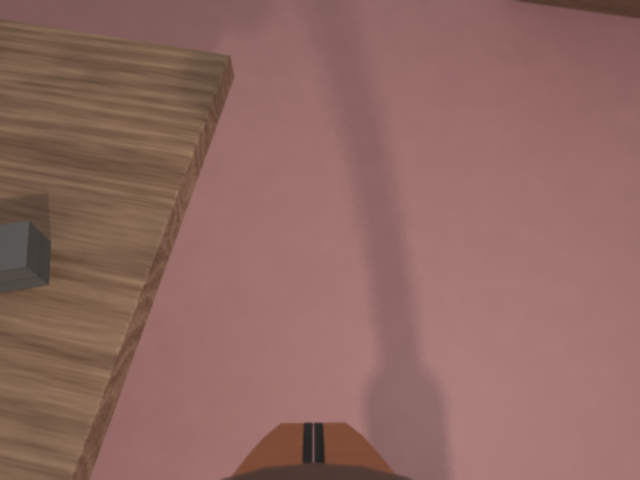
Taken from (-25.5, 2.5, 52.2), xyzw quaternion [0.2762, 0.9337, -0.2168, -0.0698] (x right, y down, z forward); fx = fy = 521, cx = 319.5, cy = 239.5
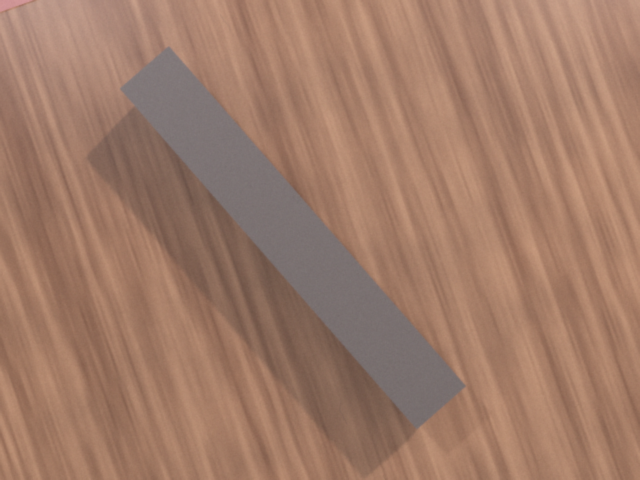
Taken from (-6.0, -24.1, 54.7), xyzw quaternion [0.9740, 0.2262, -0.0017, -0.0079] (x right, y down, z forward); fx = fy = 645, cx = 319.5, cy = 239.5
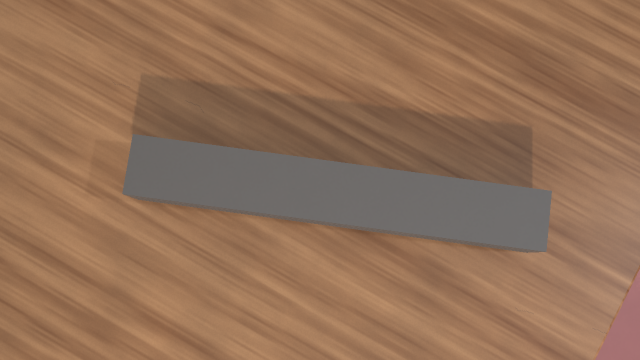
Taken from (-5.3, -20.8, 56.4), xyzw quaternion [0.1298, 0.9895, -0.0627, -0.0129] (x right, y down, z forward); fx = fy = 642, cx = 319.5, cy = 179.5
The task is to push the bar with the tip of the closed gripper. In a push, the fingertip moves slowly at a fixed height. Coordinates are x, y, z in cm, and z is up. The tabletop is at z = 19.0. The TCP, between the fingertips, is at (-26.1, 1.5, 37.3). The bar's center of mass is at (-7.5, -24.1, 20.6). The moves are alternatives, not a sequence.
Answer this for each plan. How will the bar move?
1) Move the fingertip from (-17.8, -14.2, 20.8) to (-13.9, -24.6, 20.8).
It slides, and turns counterclockwise by about 25° (seen from above).
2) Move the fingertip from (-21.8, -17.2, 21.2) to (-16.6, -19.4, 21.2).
It slides along with almost no turn.
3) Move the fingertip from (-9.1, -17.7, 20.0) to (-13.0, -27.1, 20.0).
It slides, and turns counterclockwise by about 35° (seen from above).
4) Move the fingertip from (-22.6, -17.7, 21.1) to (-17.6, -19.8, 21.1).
It slides along with almost no turn.
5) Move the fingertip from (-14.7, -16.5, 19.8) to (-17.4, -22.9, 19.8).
It slides, and turns counterclockwise by about 20° (seen from above).
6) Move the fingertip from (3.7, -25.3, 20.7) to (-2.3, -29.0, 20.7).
It slides, and turns clockwise by about 20° (seen from above).
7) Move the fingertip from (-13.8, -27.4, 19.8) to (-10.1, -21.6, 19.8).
It slides, and turns clockwise by about 30° (seen from above).
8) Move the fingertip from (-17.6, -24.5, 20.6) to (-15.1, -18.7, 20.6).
It slides, and turns clockwise by about 25° (seen from above).
